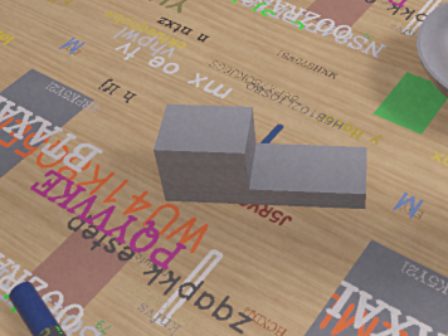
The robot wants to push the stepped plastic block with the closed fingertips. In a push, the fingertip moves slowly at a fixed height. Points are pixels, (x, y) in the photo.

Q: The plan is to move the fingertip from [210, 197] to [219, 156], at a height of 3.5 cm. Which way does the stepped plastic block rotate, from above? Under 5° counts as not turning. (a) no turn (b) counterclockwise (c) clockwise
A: c
